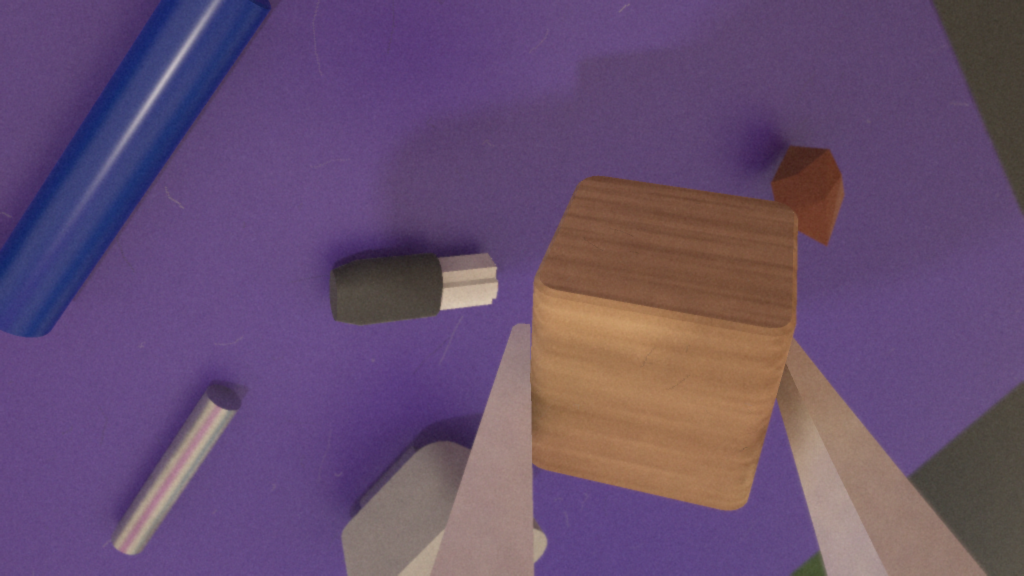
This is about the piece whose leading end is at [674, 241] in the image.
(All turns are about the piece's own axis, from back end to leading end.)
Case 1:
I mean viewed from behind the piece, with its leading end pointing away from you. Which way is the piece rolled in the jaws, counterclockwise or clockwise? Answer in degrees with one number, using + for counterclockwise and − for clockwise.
15
